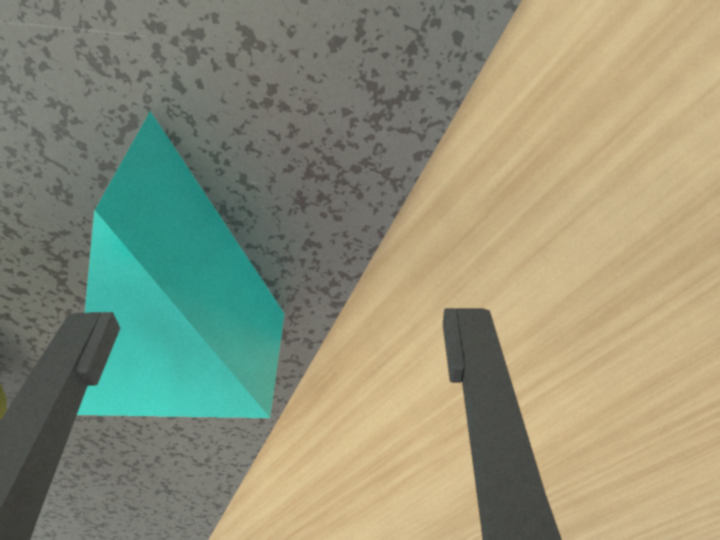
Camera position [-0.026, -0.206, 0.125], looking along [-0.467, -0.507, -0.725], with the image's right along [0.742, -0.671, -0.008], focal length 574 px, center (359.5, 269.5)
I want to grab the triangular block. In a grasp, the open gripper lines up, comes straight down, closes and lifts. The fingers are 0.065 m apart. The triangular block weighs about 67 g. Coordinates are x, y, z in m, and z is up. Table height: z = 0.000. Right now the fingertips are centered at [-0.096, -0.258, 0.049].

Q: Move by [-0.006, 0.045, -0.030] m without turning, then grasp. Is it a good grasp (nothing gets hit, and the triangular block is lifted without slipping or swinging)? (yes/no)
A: no
